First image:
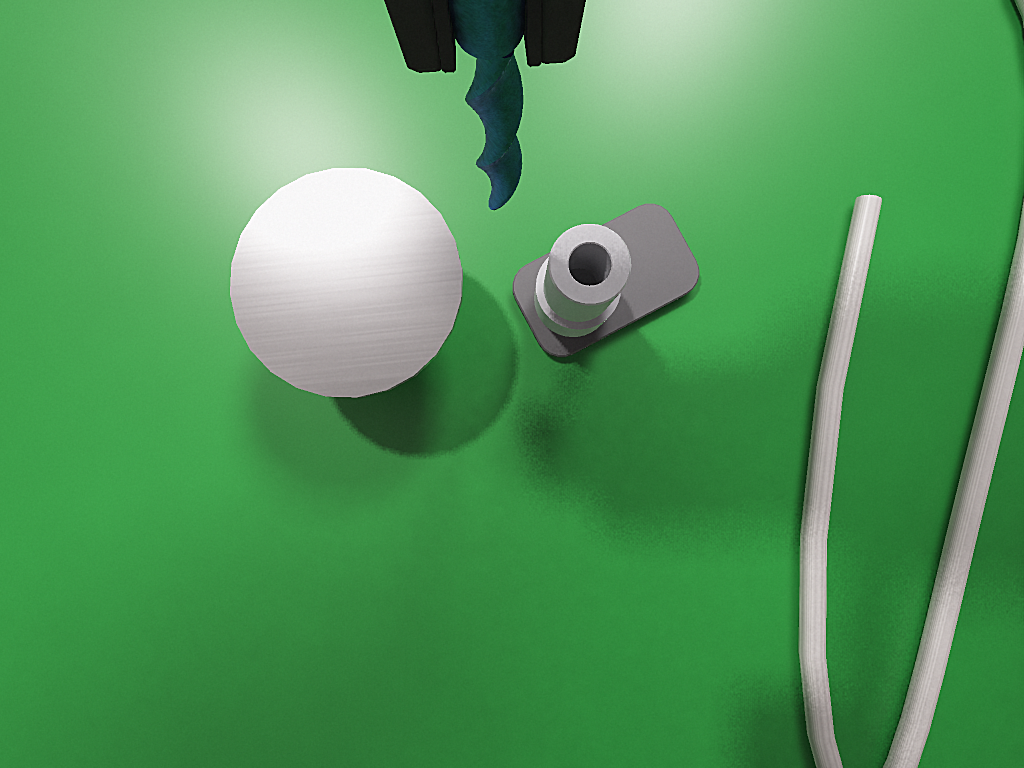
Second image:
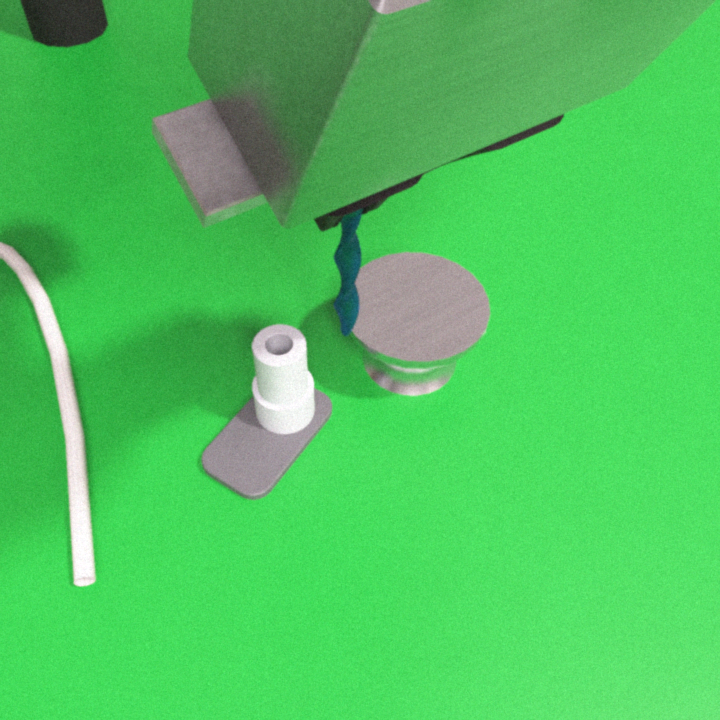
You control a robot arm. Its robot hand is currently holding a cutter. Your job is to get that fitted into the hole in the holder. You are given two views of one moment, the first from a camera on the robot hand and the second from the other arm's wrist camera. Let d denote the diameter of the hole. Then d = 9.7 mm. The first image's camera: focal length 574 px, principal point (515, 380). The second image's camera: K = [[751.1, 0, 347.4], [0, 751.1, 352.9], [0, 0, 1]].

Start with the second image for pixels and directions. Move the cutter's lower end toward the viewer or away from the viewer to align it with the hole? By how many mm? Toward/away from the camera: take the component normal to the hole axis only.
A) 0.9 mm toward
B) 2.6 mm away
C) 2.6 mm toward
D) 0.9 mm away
B
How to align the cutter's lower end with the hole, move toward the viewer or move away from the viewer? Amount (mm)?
2.6 mm away
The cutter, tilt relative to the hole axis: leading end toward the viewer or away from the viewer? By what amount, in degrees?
0°
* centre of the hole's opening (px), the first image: (590, 264)
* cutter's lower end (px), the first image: (501, 192)
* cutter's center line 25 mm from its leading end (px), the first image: (496, 133)
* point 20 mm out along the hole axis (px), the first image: (603, 237)
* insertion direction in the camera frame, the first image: [0.00, 0.05, 1.00]
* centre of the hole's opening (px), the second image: (279, 344)
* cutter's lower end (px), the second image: (346, 326)
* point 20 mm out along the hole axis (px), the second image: (275, 304)
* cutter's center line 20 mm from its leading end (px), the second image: (346, 285)
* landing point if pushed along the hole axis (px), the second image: (345, 347)
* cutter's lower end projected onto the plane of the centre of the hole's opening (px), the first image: (502, 210)
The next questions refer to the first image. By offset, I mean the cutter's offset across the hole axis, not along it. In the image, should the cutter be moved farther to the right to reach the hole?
Yes
